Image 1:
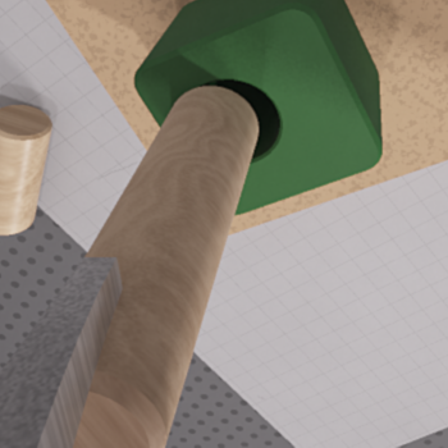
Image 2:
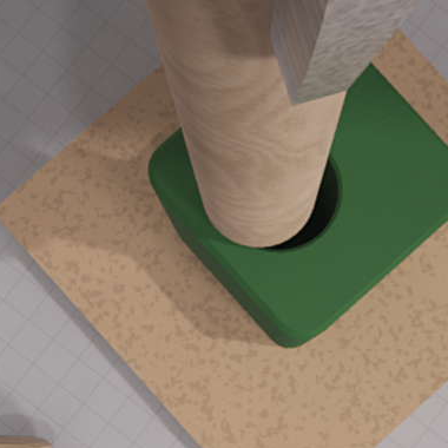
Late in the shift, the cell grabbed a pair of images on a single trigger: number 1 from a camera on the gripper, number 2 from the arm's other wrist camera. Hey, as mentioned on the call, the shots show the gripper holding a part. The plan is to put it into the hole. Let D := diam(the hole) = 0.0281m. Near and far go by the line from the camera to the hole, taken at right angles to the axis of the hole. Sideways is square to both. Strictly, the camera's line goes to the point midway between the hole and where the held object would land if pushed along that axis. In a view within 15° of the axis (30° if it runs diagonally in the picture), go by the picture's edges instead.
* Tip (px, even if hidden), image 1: [215, 123]
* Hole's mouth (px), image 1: [232, 123]
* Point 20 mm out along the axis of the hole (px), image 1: [218, 161]
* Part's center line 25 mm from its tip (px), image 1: [195, 169]
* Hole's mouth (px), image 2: [279, 189]
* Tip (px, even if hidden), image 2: [258, 194]
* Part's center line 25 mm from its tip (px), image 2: [258, 150]
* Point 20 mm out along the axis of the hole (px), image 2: [283, 158]
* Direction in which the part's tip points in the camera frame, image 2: [0.00, 0.07, 1.00]
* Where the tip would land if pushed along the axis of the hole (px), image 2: [258, 194]
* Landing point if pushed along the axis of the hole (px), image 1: [215, 122]
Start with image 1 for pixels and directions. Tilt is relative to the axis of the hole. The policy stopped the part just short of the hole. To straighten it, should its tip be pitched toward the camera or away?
Its tip should be pitched toward the camera.
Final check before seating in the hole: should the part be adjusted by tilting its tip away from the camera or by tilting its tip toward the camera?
It should be adjusted by tilting its tip 2° toward the camera.
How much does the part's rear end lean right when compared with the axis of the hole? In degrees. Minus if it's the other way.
-1
